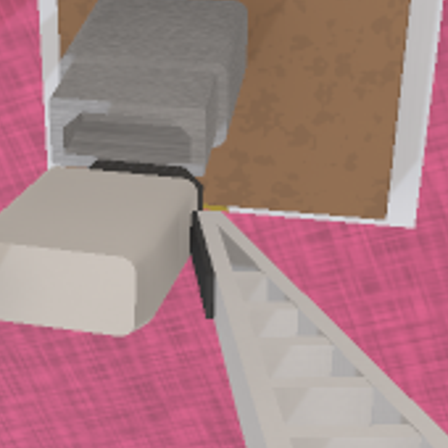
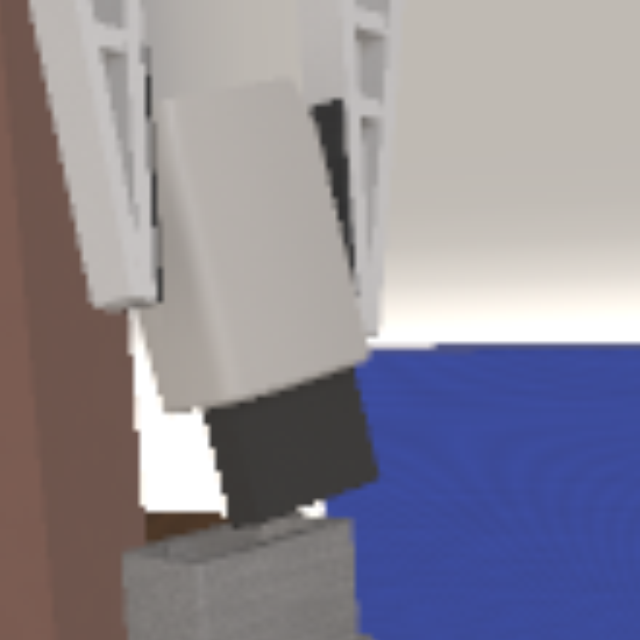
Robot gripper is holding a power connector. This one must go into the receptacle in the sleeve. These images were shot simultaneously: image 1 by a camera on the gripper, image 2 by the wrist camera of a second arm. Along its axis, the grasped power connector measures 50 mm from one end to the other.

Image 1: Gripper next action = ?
Tilt the power connector's tail end 7° to the right and 9° further from the camera, pivoting on its tip. Move the power connector 0.57 cm to the left and 0.55 cm nearer to the camera. Then guide it straight in.
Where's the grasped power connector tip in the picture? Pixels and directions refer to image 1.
[141, 183]
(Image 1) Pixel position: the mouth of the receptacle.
[126, 137]
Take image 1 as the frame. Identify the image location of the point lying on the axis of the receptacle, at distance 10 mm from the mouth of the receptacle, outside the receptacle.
[115, 163]
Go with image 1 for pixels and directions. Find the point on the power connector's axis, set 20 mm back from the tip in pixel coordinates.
[111, 220]
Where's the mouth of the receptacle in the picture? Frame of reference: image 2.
[238, 536]
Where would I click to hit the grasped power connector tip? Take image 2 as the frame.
[298, 505]
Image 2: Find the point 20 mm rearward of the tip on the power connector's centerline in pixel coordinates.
[258, 344]
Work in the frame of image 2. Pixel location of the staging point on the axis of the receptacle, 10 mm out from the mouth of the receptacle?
[233, 456]
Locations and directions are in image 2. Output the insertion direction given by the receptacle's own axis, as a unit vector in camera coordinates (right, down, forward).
[0.06, 0.96, 0.28]
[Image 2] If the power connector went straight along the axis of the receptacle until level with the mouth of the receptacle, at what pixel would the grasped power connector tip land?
[300, 536]
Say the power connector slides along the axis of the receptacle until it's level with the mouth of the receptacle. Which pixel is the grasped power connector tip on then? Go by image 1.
[145, 173]
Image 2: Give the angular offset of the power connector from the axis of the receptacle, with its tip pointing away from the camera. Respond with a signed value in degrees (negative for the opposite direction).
-5
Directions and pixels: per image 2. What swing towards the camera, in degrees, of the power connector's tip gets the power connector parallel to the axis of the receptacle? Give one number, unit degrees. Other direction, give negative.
-5
